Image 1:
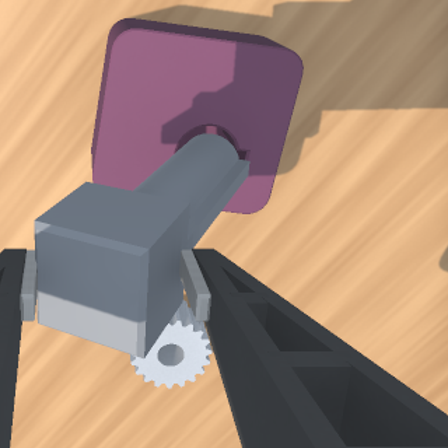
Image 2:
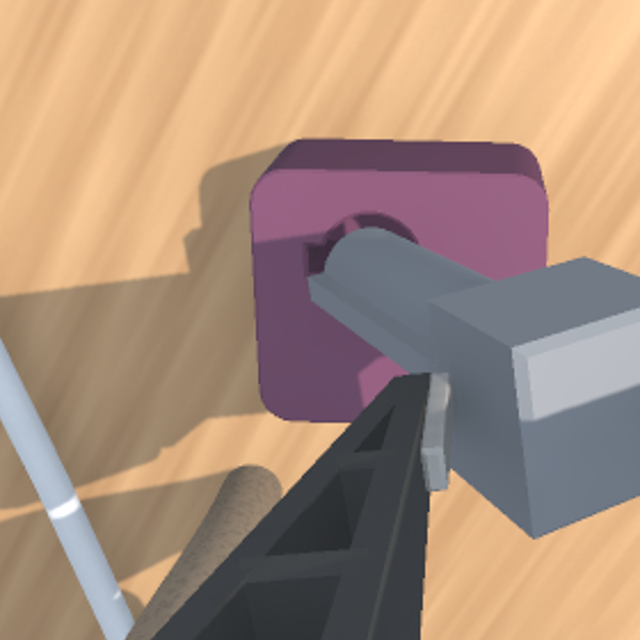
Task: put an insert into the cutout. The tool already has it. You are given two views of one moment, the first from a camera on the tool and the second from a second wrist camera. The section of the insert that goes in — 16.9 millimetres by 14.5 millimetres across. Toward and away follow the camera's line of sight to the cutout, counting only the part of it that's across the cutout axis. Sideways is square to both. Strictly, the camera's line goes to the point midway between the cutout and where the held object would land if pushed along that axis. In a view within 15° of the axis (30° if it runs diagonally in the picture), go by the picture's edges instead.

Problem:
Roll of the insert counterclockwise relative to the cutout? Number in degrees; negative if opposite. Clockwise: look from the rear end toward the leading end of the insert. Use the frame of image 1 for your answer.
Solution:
7
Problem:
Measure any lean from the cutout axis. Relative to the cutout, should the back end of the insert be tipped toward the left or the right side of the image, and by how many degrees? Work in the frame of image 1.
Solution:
Toward the right side, 25 degrees
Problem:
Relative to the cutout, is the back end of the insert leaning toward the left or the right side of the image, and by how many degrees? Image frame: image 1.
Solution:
Toward the left side, 25 degrees
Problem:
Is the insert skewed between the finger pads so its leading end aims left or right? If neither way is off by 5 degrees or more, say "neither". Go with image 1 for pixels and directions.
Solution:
right
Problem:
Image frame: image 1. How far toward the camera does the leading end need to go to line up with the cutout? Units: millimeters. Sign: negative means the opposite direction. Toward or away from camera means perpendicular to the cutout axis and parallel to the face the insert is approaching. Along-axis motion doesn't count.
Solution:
-0.2
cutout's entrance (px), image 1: (206, 155)
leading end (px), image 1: (210, 161)
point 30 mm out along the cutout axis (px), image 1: (233, 201)
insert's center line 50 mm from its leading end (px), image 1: (126, 249)
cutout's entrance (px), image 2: (370, 261)
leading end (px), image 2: (368, 273)
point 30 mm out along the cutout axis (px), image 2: (347, 336)
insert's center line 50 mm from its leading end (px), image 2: (533, 369)
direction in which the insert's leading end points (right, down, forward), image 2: [-0.48, -0.20, 0.85]
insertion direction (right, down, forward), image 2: [-0.02, -0.32, 0.95]
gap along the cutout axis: 5.2 mm
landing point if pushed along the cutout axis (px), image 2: (371, 262)
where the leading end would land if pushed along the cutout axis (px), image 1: (206, 155)
